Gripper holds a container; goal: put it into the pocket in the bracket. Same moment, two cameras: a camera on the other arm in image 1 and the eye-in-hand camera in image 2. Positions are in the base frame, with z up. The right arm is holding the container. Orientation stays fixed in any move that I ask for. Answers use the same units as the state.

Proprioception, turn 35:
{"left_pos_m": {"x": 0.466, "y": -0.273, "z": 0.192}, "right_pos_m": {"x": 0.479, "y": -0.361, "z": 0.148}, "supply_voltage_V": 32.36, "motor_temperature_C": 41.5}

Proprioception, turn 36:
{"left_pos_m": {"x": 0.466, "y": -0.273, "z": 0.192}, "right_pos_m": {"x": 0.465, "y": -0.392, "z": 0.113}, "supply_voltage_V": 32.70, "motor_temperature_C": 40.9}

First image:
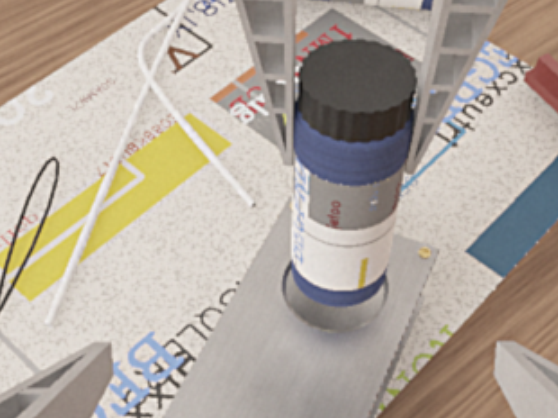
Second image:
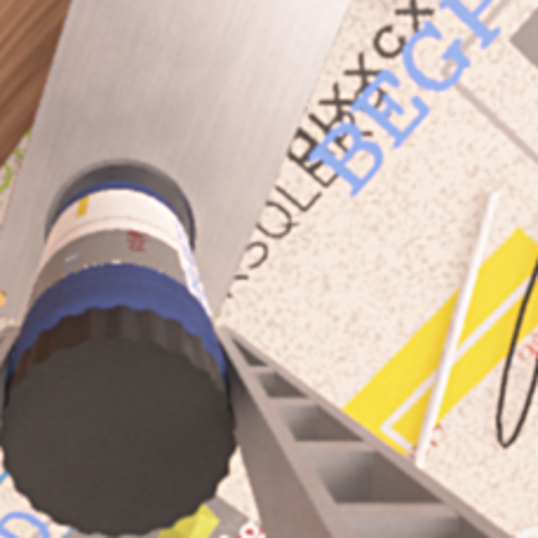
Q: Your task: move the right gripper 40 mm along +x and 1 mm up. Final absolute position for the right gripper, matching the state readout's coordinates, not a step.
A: {"x": 0.505, "y": -0.392, "z": 0.114}
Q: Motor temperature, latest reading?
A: 40.9 C
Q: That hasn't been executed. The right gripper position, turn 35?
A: {"x": 0.479, "y": -0.361, "z": 0.148}
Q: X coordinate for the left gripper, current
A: 0.466 m
